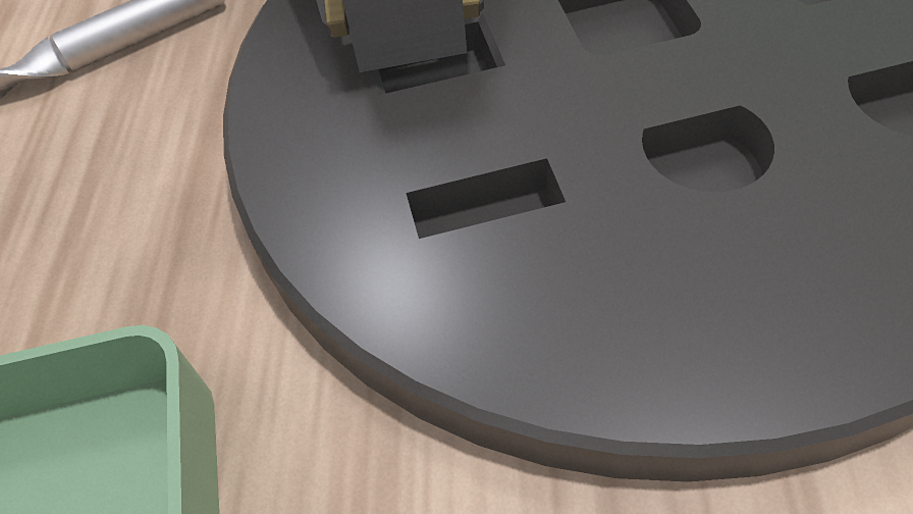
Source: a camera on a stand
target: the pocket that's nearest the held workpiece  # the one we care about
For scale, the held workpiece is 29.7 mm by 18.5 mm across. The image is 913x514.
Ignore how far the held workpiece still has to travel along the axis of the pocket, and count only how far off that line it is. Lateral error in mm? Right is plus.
-6.2 mm
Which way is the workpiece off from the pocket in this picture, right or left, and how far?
Left, 6.2 mm
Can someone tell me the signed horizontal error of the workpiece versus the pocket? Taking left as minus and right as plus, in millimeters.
-6.2 mm
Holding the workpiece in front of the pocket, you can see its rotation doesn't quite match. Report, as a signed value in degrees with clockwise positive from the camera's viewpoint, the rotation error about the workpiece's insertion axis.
+4 degrees
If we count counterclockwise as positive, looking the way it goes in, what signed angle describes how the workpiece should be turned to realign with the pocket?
4°
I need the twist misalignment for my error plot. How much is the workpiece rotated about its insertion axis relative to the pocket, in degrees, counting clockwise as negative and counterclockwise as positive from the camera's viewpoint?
-4°
